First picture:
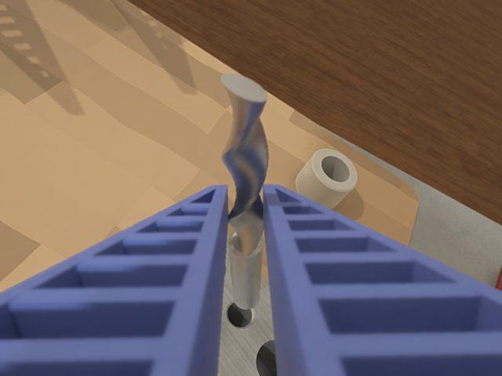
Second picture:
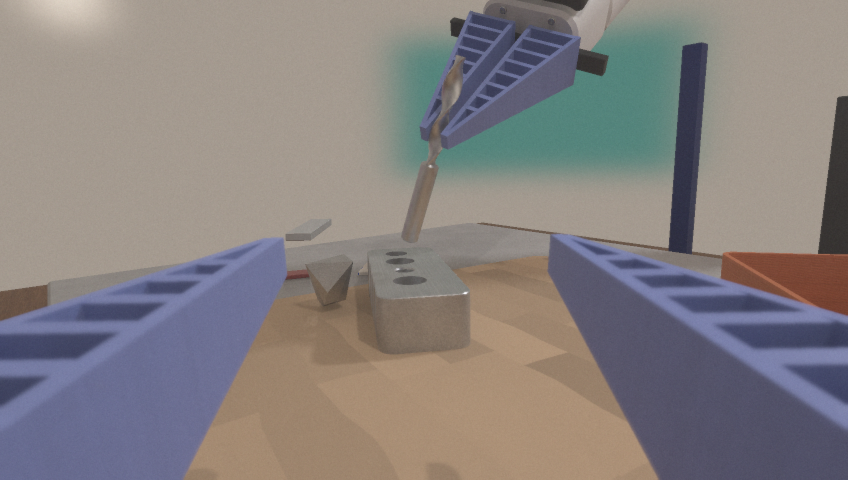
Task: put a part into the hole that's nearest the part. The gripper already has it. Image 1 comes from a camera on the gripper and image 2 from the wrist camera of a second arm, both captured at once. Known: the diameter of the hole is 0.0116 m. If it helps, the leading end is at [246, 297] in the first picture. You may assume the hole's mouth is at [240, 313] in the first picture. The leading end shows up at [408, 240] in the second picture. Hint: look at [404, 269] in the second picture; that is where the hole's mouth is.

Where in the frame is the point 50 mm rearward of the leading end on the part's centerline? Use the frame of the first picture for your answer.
[245, 238]
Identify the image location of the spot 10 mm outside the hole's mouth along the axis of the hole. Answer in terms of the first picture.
[248, 306]
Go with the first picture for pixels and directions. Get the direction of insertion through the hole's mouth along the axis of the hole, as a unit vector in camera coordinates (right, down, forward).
[-0.35, 0.53, 0.77]
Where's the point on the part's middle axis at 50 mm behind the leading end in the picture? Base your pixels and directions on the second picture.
[430, 162]
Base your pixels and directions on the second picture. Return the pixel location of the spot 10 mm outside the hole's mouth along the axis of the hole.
[404, 254]
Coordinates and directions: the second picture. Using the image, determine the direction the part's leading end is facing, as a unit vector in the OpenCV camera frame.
[-0.27, 0.90, 0.35]
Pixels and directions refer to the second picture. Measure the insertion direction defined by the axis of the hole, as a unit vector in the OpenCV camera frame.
[0.02, 0.98, 0.18]
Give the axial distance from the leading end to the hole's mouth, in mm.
19 mm
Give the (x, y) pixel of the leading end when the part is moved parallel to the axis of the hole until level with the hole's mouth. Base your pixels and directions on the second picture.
[409, 270]
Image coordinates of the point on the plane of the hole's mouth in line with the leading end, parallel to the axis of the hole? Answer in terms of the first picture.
[231, 311]
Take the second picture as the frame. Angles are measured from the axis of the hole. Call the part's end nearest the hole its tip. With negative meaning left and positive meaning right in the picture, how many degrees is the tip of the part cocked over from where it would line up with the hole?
-16.1°
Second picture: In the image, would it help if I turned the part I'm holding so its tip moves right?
Yes
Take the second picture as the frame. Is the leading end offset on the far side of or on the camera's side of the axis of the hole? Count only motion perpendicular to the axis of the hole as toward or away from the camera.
Camera's side
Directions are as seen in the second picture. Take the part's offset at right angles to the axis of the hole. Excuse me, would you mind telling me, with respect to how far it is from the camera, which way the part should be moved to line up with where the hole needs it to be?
Farther from the camera
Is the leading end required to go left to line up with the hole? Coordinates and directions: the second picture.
Yes
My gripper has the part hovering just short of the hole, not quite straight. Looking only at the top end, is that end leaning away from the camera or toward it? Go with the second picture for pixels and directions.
Toward the camera.
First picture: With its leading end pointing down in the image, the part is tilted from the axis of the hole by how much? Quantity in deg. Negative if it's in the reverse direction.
0.3
